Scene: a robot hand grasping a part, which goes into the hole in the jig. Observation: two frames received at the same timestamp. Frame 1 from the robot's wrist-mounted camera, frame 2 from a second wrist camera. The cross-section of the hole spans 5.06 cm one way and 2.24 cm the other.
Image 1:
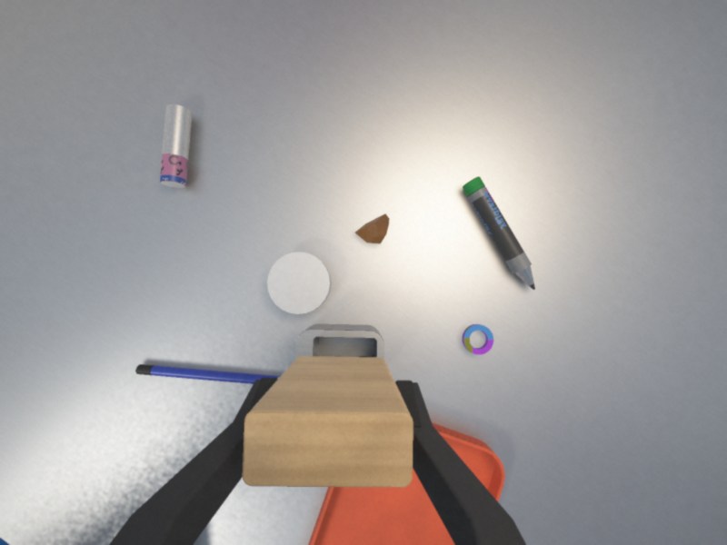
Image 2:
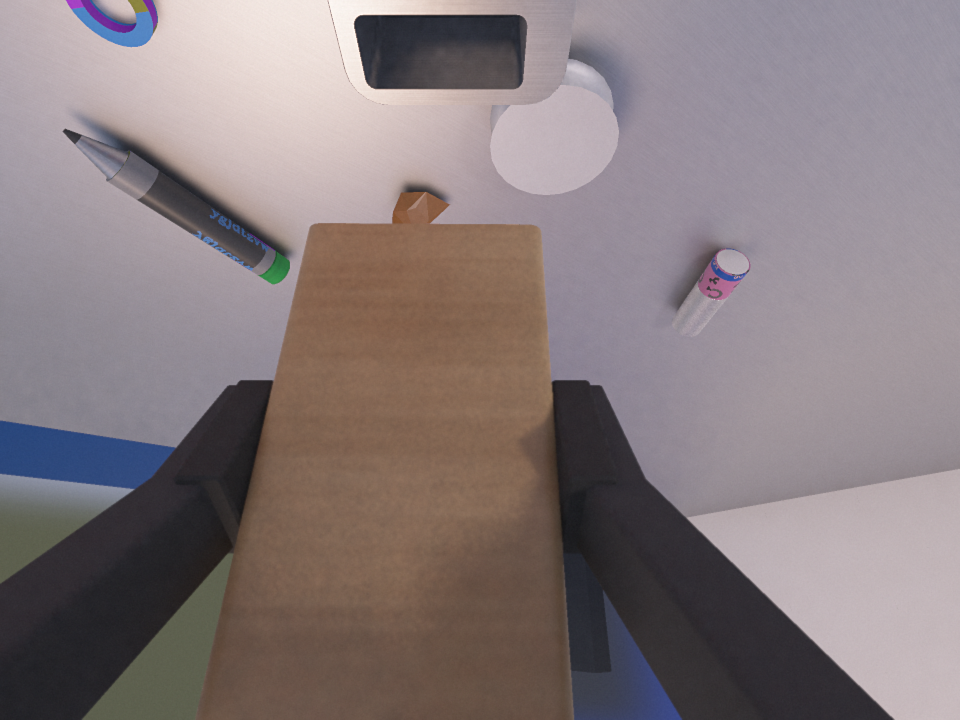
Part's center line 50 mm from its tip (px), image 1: (335,407)
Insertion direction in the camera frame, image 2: [0.00, -0.88, 0.48]
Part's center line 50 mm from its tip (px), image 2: (412,471)
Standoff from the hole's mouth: 0.0788 m
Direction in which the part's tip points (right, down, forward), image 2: [0.01, -0.88, 0.47]
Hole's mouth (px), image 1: (344,351)
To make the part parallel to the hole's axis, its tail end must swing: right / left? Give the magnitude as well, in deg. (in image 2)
0°
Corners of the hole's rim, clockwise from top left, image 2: (351,14), (528,14), (522,89), (367,89)
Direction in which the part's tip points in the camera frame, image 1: [-0.03, 0.06, 1.00]
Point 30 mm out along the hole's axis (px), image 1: (343,359)
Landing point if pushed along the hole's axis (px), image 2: (442,54)
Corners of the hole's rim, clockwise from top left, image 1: (313,336), (377,337), (376,366), (312,365)
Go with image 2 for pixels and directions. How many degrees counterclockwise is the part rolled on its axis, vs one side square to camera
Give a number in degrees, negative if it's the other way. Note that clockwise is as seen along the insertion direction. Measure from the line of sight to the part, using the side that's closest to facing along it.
8
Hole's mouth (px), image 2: (442,54)
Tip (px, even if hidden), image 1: (340,376)
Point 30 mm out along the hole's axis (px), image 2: (438,118)
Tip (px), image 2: (429,255)
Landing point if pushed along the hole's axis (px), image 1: (345,351)
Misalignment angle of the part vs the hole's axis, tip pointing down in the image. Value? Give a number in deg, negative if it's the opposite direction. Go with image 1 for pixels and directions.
0
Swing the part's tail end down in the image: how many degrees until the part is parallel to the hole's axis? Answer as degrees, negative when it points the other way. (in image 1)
0
